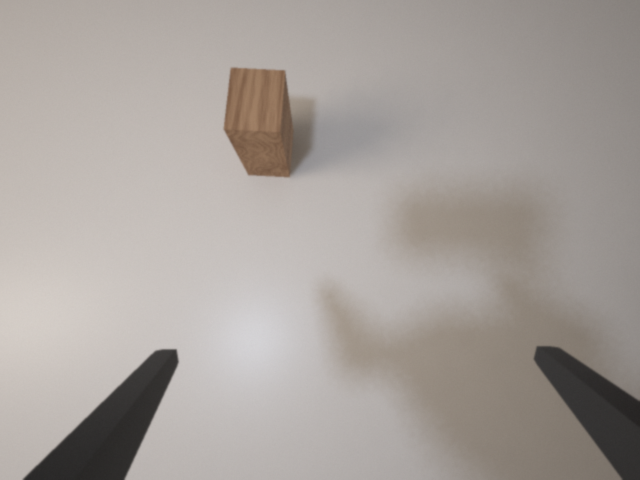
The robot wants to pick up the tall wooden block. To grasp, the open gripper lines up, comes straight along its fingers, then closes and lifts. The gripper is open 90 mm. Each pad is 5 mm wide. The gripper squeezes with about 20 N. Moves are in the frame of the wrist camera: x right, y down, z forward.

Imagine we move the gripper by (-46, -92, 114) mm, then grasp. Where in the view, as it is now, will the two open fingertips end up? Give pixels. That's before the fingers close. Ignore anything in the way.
(180, 132) and (333, 131)

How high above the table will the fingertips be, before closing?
65 mm

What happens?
It's held firmly, and lifts cleanly.
